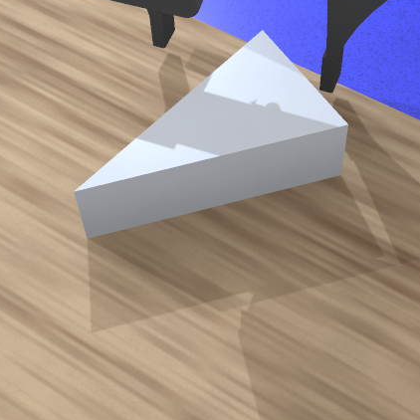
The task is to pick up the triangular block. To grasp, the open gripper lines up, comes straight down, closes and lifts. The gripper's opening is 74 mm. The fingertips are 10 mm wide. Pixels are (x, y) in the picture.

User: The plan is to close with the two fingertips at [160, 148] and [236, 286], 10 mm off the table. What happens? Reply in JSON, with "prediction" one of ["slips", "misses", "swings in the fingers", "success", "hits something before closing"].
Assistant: {"prediction": "success"}
